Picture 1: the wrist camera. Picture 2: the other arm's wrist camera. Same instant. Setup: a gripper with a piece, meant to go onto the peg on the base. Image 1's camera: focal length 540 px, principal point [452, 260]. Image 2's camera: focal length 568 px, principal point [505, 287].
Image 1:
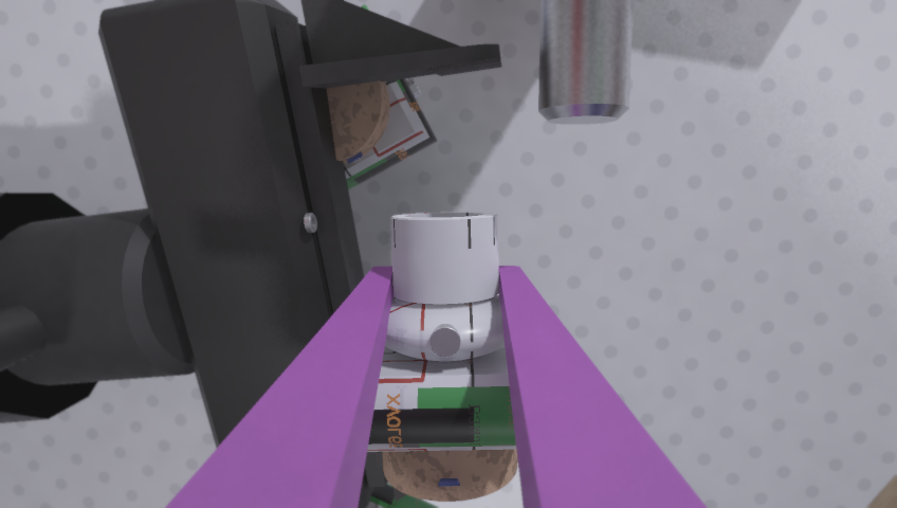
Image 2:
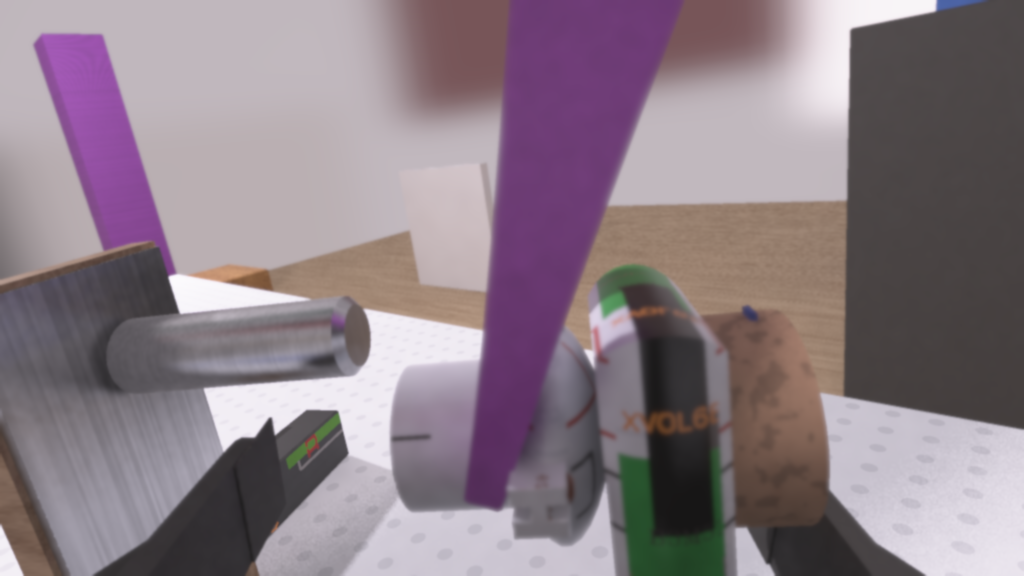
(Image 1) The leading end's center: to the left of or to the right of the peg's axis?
left
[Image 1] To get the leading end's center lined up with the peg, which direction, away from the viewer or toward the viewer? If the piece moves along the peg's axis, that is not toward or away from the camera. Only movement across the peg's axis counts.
toward
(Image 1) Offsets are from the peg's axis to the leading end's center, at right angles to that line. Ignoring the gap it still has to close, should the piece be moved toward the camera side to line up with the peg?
Yes
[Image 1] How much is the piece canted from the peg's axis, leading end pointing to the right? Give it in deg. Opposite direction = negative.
-1
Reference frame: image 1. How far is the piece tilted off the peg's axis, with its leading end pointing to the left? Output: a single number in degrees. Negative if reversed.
1
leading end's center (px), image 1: [444, 215]
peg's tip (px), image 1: [582, 120]
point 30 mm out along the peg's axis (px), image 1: [578, 265]
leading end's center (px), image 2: [414, 436]
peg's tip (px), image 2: [358, 335]
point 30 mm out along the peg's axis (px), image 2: [490, 322]
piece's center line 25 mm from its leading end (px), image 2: [559, 427]
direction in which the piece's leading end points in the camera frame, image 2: [-0.98, 0.10, 0.14]
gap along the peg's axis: 19.7 mm
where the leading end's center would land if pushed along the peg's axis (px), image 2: [308, 442]
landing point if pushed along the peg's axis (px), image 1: [443, 126]
